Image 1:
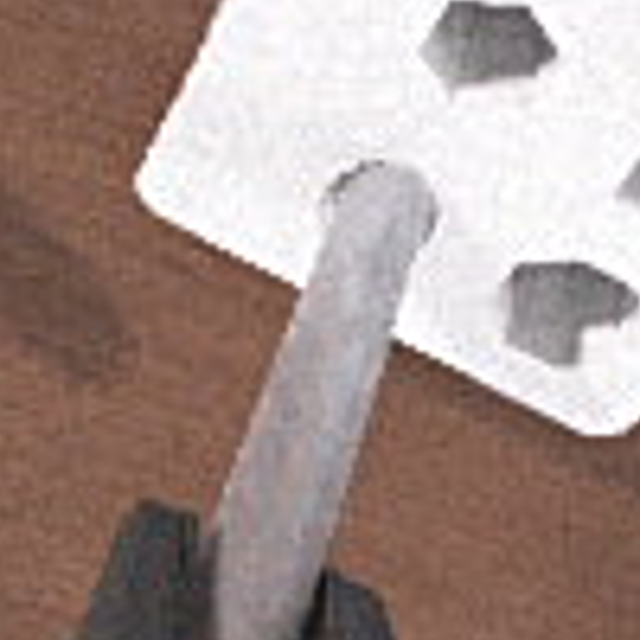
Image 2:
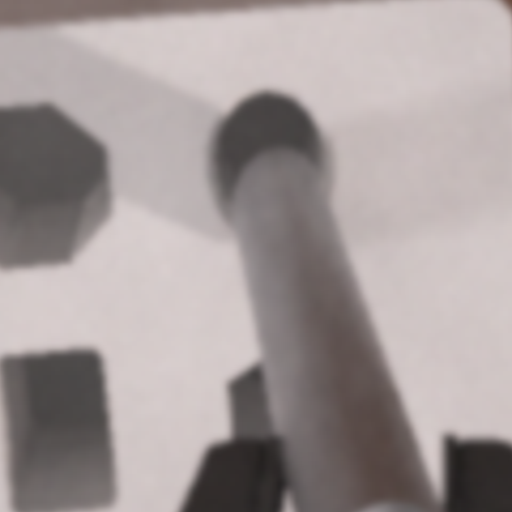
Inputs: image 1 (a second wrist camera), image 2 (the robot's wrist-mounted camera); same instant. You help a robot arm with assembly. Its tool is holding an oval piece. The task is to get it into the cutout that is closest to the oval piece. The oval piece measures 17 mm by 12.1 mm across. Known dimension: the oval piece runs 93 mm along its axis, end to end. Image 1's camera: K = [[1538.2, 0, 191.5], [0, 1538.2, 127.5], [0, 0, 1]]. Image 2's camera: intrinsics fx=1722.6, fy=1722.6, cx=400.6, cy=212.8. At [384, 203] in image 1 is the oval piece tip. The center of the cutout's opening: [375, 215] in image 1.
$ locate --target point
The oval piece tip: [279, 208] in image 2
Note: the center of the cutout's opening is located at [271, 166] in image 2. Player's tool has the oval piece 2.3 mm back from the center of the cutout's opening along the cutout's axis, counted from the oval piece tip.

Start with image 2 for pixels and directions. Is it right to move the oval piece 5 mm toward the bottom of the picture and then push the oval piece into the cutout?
Not yet. That move goes the wrong way. Swing the oval piece's tail end 2° to the left and 4° toward the top of the picture, pivoting on its leading end. Roll it 3° anticlockwise, as seen from its tail end. Shift the oval piece 5 mm toward the top of the picture. Then guide it straight in.

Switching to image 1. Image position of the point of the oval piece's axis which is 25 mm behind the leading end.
[344, 318]

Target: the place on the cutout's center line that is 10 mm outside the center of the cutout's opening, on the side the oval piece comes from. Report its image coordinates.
[360, 263]

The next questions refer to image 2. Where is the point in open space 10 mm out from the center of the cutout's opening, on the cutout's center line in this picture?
[274, 186]

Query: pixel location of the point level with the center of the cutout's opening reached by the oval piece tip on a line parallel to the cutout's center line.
[278, 203]

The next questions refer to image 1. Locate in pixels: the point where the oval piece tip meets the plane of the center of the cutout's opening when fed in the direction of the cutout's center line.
[387, 192]

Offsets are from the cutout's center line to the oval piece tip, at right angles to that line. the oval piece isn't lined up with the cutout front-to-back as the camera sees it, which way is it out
forward, toward the camera

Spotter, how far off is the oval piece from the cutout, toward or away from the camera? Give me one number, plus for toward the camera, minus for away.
+5 mm
